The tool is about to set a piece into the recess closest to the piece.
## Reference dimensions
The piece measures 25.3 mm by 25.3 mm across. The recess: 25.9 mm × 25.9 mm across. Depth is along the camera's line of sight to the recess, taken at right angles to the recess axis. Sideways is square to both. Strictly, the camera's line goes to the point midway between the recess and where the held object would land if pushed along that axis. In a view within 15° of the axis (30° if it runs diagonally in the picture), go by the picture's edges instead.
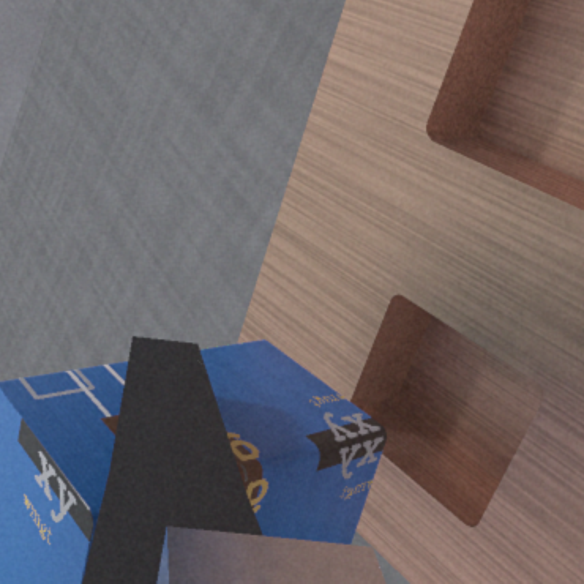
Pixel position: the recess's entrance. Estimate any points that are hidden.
[432, 407]
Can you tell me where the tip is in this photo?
[297, 453]
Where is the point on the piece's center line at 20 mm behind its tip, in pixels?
[191, 484]
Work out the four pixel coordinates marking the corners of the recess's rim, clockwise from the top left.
[394, 290], [548, 390], [474, 532], [342, 420]
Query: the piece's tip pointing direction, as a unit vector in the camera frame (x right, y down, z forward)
[0.82, -0.01, 0.58]
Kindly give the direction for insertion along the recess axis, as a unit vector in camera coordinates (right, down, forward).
[0.80, -0.07, 0.60]
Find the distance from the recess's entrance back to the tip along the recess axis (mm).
19.9 mm
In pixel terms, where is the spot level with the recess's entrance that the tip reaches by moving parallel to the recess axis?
[380, 421]
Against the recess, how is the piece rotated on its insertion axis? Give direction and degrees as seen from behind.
Anticlockwise 5.3°
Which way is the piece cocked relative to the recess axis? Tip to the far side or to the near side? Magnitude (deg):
Near side, 0.1°
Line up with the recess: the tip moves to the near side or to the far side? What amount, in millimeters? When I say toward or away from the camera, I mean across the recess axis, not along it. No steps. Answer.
Near side, 10.6 mm
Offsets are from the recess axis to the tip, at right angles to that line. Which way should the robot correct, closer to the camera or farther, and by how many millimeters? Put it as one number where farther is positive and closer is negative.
-10.6 mm
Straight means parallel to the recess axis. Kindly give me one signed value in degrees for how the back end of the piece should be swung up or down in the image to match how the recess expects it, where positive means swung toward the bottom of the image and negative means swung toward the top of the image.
+3.5°
